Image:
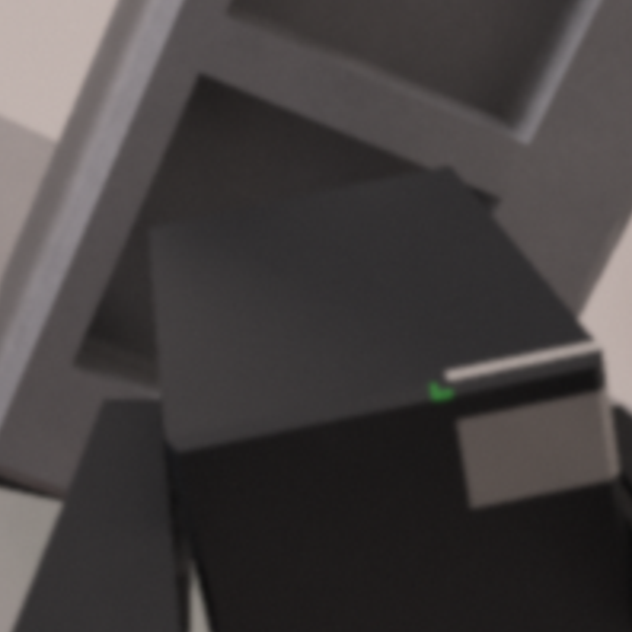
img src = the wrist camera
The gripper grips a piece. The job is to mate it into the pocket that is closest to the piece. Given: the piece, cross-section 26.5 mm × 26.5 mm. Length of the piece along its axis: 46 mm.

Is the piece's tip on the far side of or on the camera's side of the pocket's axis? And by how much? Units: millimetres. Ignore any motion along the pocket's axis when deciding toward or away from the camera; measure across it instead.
Far side, 2 mm

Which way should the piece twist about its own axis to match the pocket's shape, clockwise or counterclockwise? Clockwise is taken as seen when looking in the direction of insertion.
Clockwise

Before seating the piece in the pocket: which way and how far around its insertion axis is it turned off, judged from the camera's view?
counterclockwise 34.9°

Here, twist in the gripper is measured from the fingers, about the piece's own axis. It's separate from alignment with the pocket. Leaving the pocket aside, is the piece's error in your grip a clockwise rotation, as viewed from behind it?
No

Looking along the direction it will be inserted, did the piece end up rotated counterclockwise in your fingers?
Yes
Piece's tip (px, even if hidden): (325, 335)
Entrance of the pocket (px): (284, 282)
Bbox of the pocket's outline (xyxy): [70, 71, 501, 477]
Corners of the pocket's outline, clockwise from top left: (199, 71), (501, 198), (362, 477), (70, 365)
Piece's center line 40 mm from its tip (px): (403, 549)
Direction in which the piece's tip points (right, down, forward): [-0.04, -0.28, 0.96]
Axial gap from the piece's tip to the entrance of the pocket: 12 mm
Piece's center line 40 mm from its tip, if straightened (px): (403, 549)
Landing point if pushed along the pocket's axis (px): (309, 292)
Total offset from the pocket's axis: 3 mm
